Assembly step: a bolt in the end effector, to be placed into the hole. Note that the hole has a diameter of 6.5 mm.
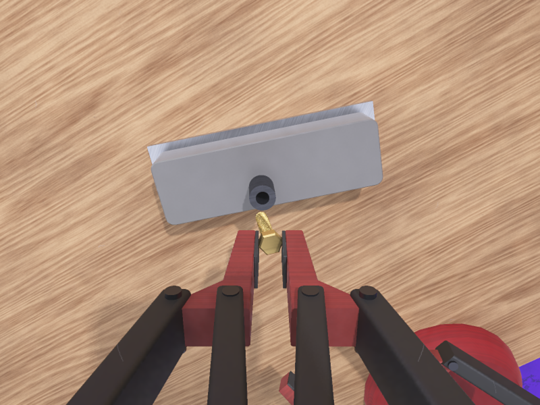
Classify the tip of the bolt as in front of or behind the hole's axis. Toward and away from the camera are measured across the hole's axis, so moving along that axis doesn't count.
in front
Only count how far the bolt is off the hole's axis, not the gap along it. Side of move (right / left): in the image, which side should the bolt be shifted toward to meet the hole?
Right
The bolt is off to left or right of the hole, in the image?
Left
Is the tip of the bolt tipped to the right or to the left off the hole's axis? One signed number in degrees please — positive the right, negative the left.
-6
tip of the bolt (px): [261, 217]
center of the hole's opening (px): [262, 198]
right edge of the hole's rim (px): [269, 197]
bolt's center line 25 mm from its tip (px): [270, 243]
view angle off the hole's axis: 20 degrees
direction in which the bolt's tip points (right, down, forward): [-0.15, -0.35, 0.92]
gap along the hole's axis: 27.4 mm
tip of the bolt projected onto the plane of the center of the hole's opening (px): [259, 194]
